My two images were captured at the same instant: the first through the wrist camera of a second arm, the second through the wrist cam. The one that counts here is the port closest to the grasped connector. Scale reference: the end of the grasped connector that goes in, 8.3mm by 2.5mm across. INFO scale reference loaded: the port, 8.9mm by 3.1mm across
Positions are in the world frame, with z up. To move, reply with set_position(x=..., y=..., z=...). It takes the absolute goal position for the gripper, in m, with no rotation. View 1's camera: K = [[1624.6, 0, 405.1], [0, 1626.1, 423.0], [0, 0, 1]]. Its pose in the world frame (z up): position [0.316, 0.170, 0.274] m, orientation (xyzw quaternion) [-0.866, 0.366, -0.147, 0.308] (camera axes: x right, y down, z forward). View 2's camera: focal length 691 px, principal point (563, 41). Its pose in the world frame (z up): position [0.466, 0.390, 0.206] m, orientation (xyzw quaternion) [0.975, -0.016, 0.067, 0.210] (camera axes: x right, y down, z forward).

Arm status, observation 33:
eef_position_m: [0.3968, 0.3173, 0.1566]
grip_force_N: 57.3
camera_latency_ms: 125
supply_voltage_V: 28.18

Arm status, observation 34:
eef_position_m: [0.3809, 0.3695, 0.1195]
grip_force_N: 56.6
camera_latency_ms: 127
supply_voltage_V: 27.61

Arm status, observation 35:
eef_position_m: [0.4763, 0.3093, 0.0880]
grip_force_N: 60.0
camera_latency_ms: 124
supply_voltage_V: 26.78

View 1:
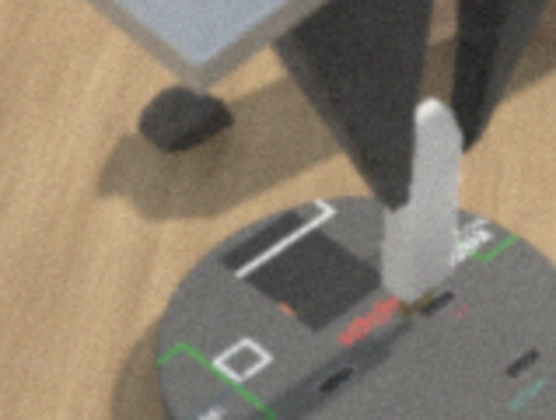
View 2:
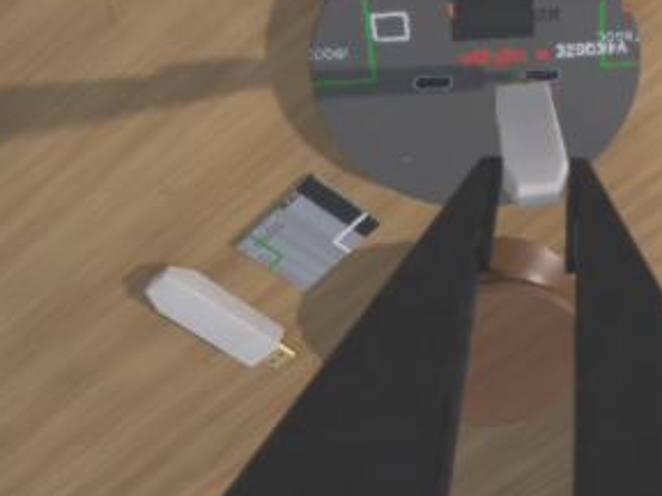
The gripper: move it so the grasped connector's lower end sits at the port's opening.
set_position(x=0.4822, y=0.3090, z=0.0845)
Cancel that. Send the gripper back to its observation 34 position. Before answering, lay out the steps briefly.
Now at [0.4763, 0.3093, 0.0880]
Move by [-0.0954, 0.0602, 0.0315]
x: 0.4763 - 0.0954 = 0.3809
y: 0.3093 + 0.0602 = 0.3695
z: 0.0880 + 0.0315 = 0.1195
Answer: set_position(x=0.3809, y=0.3695, z=0.1195)
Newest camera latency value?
124 ms
